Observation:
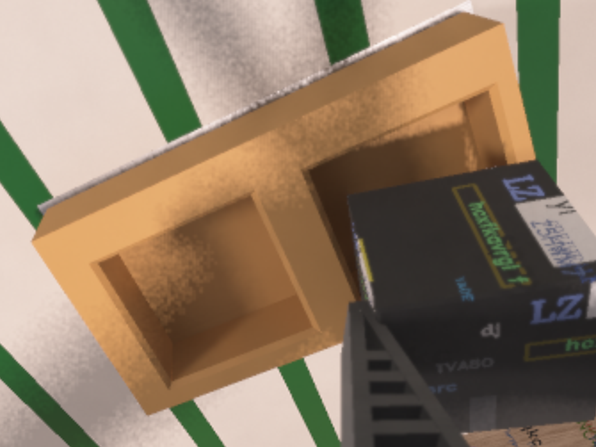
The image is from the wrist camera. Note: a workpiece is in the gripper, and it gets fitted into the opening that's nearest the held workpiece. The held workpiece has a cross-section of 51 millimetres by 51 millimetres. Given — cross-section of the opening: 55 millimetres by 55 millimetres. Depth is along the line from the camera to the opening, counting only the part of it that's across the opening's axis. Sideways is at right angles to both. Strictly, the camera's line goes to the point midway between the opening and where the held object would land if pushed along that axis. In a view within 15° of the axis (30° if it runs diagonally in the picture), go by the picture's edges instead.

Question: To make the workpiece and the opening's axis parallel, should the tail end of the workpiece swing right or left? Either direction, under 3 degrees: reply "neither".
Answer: Right

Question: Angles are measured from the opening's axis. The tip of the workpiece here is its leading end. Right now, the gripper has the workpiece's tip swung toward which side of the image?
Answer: Right

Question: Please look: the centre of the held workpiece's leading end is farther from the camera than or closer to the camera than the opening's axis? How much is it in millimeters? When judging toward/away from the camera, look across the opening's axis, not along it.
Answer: 9.4 mm farther

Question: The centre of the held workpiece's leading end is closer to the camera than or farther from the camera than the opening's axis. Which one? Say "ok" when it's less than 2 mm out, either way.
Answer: Farther

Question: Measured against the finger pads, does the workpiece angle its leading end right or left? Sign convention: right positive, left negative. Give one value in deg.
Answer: +6

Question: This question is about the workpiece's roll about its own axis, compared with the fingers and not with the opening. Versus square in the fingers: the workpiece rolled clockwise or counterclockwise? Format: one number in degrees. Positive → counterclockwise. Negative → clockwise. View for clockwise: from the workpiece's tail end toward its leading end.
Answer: +17

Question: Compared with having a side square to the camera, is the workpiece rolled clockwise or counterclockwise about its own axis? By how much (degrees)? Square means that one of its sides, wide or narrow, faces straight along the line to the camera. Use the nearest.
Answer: 15 degrees clockwise

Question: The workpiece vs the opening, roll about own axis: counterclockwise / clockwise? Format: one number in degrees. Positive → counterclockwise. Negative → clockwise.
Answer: -11

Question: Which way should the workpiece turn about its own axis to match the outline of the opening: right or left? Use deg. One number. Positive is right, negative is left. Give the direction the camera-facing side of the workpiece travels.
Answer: -11

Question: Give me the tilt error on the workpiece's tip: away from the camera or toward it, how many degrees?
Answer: Toward the camera, 5°

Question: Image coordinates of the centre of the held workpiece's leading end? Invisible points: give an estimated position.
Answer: [440, 245]

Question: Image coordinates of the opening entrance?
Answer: [423, 210]

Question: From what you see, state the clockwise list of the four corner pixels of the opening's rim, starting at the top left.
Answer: [308, 172], [491, 91], [531, 247], [366, 310]

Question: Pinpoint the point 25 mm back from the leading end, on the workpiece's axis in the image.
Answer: [463, 300]

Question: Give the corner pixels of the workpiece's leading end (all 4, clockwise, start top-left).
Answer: [349, 195], [532, 160], [523, 291], [366, 314]

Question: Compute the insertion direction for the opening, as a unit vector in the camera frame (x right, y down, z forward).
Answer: [0.01, -0.47, 0.89]

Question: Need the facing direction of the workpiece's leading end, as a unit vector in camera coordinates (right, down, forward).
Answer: [0.08, -0.62, 0.78]

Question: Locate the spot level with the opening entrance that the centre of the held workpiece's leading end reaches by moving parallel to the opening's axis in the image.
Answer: [432, 235]
